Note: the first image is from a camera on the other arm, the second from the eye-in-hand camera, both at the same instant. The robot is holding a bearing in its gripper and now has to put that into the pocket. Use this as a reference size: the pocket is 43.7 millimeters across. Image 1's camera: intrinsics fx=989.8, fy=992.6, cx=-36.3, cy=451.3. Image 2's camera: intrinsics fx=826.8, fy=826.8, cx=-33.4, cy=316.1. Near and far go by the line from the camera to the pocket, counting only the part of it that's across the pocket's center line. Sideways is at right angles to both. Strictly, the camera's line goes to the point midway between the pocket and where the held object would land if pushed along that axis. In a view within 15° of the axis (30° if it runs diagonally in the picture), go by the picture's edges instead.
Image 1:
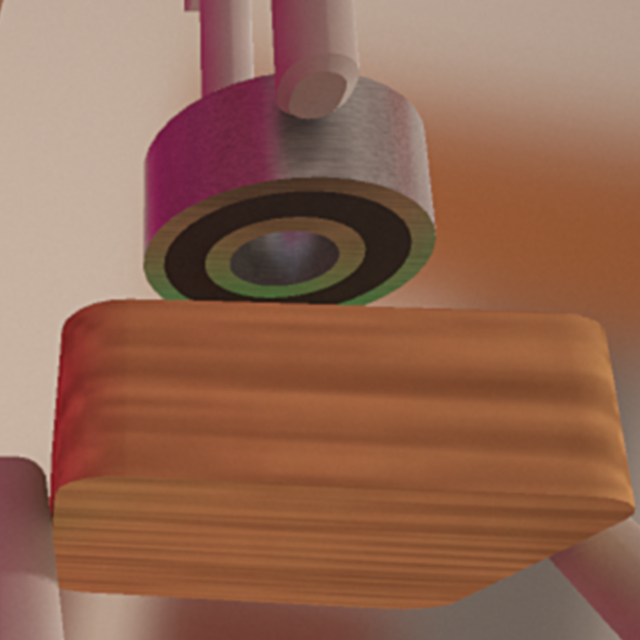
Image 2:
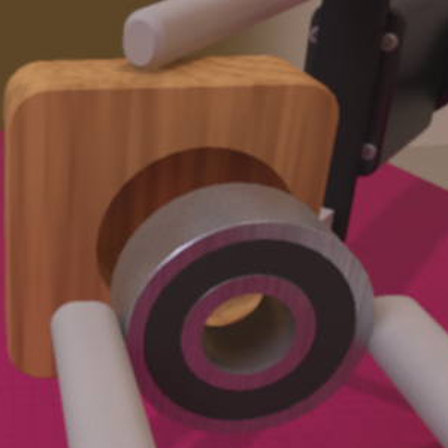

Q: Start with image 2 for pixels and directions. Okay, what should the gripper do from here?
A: It's lined up and straight, so slide it straight in.
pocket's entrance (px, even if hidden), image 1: (289, 385)
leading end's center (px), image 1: (283, 260)
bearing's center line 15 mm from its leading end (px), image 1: (279, 178)
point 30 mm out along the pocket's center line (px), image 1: (281, 213)
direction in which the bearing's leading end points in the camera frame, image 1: [-0.07, 0.94, -0.34]
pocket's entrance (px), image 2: (196, 244)
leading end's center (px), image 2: (222, 288)
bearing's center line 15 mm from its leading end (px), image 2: (243, 326)
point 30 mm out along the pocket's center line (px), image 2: (233, 309)
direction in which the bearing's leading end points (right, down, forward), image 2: [0.01, -0.48, 0.88]
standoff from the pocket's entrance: 21.5 mm
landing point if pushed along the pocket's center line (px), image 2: (196, 244)
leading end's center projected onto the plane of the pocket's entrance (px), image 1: (289, 385)
